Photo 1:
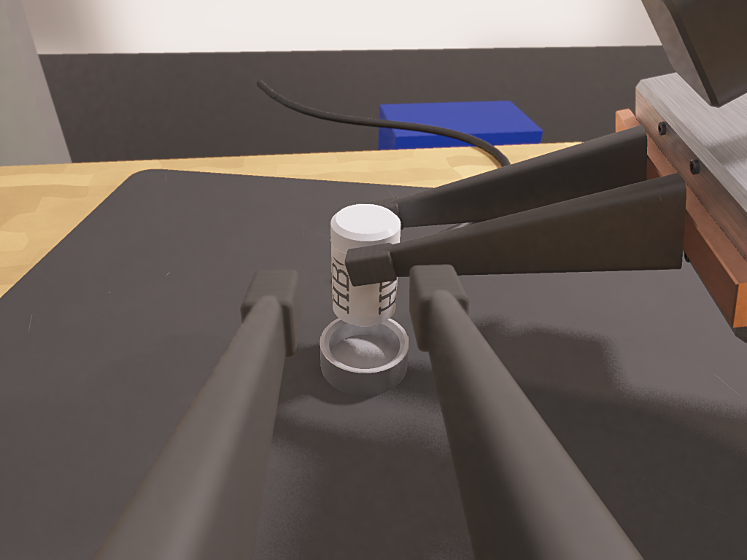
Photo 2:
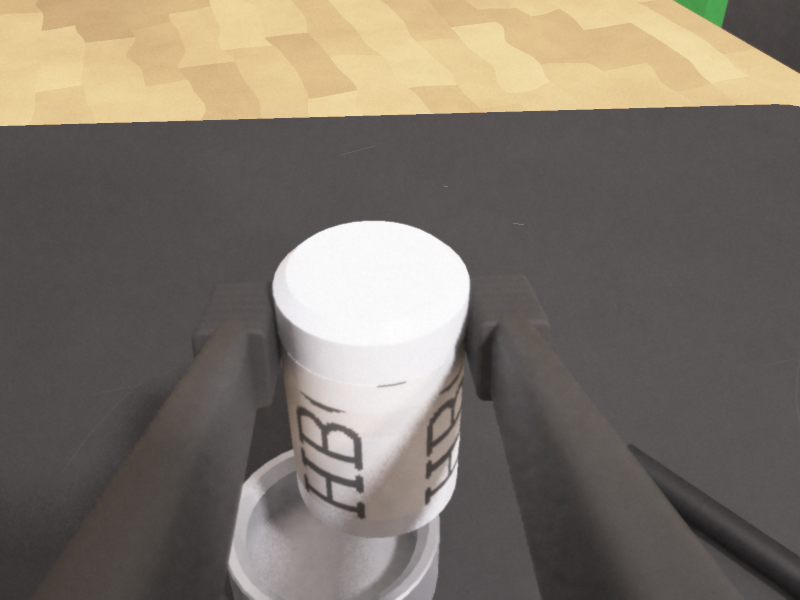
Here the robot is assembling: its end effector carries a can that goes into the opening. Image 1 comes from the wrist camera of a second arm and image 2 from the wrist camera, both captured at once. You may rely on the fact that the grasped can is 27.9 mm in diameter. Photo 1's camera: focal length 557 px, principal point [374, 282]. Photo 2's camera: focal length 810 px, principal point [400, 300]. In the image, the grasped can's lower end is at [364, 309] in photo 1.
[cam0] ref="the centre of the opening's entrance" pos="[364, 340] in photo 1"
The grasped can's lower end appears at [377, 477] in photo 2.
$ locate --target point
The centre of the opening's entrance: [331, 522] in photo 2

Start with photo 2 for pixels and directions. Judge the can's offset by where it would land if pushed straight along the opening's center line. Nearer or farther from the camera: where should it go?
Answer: nearer
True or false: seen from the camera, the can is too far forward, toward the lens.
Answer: False
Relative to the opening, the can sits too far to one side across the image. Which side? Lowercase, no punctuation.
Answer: right
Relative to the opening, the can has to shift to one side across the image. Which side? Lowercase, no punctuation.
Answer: left
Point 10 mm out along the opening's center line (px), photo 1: [364, 323]
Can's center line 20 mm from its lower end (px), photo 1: [364, 272]
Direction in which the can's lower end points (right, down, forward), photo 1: [-0.03, 0.81, 0.59]
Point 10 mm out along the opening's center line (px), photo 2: [328, 488]
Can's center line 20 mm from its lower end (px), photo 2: [374, 398]
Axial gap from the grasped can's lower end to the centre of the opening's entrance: 1.1 cm
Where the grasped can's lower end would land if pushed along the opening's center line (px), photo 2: [378, 513]
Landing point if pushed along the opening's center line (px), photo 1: [363, 327]
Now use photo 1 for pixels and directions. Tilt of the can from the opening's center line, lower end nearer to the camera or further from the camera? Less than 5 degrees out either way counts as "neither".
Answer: neither
